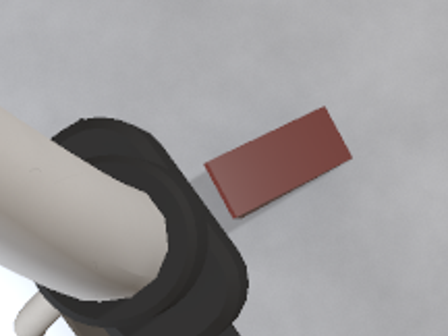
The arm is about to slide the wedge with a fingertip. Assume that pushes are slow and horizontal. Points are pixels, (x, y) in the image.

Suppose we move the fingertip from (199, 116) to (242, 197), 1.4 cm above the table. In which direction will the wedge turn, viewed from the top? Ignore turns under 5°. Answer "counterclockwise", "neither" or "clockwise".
counterclockwise
